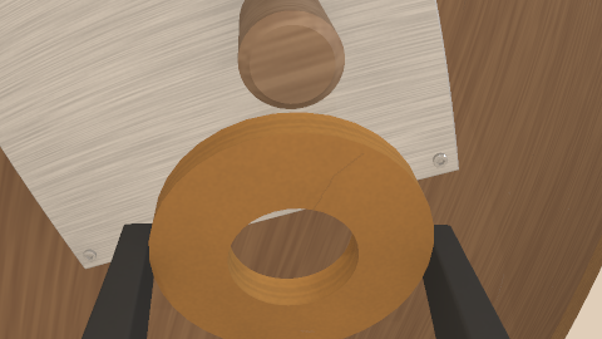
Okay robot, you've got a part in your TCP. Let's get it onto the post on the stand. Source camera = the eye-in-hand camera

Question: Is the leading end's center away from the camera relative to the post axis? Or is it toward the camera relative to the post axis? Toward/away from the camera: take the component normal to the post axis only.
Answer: Away
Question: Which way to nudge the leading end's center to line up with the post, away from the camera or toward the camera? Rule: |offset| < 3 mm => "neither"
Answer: Toward
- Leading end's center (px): [290, 234]
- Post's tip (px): [292, 65]
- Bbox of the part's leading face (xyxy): [154, 111, 423, 322]
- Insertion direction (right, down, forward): [0.00, -0.67, 0.74]
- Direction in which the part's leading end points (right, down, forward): [-0.01, -0.67, 0.74]
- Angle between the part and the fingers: 6°
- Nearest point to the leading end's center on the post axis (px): [300, 97]
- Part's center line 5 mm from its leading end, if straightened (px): [292, 253]
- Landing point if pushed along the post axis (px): [285, 191]
